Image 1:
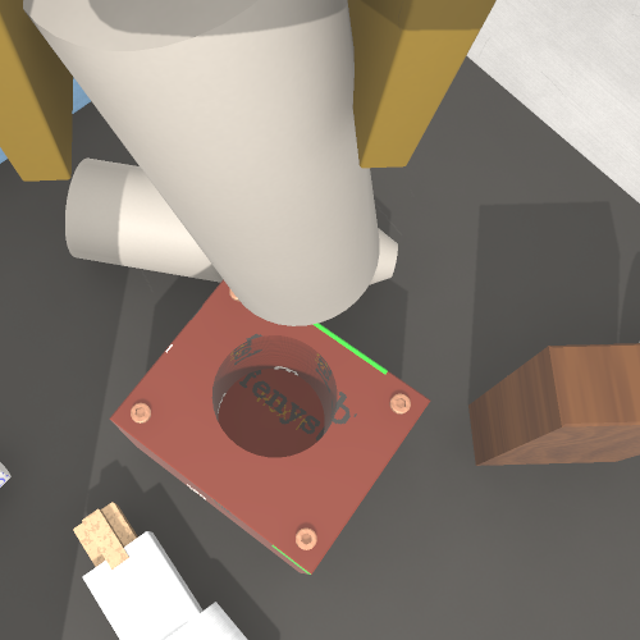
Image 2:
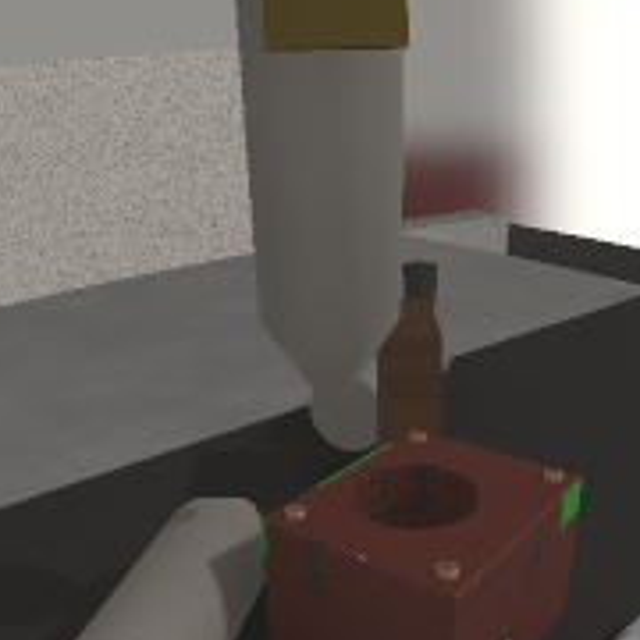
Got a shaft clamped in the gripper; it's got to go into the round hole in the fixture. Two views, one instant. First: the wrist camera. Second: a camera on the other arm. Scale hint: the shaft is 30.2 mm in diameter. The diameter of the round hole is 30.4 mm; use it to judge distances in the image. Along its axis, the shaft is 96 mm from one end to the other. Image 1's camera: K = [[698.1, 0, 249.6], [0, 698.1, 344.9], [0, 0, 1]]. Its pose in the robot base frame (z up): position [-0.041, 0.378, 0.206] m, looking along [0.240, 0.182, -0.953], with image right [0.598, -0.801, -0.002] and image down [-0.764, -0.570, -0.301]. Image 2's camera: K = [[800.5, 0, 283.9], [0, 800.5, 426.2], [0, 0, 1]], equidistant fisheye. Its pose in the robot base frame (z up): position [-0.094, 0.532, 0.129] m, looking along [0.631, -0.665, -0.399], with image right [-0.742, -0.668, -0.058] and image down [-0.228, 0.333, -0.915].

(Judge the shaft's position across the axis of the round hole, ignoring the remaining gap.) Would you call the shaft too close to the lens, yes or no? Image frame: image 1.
No
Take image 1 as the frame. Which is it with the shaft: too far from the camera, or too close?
Too far from the camera, 19.7 mm.
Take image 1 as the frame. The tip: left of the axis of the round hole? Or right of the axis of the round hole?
Right
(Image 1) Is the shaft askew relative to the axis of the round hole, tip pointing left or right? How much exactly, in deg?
Right, 13°
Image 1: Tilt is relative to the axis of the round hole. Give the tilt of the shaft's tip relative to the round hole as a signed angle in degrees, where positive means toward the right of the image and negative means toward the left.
+13°
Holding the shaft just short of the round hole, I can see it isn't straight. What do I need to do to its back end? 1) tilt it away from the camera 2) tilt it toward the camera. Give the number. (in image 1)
1
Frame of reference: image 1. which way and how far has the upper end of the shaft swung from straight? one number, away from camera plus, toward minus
-4°
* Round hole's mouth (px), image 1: [274, 394]
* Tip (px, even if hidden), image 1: [313, 284]
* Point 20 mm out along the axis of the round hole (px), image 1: [277, 373]
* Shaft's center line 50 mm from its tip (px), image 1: [265, 166]
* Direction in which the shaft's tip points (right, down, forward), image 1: [0.23, 0.27, 0.94]
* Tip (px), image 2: [331, 381]
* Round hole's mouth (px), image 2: [414, 494]
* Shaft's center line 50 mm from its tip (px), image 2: [325, 168]
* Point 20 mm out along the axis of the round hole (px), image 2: [415, 413]
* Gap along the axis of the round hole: 24.9 mm
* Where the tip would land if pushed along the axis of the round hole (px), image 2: [334, 479]
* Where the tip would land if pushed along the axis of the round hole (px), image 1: [305, 322]
